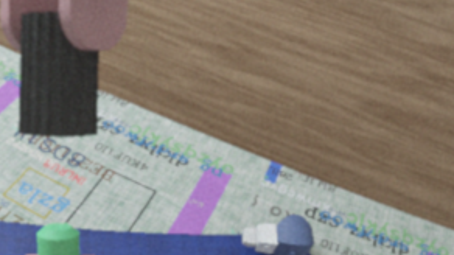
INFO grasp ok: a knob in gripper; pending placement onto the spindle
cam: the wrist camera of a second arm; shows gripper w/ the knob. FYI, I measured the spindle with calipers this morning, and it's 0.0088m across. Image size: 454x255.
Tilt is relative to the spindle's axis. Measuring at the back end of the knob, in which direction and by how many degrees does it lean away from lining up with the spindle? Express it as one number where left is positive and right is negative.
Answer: -3°
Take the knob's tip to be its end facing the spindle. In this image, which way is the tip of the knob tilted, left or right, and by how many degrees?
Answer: Left, 3 degrees
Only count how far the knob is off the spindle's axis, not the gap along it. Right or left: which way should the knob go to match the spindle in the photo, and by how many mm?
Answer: Left, 1 mm
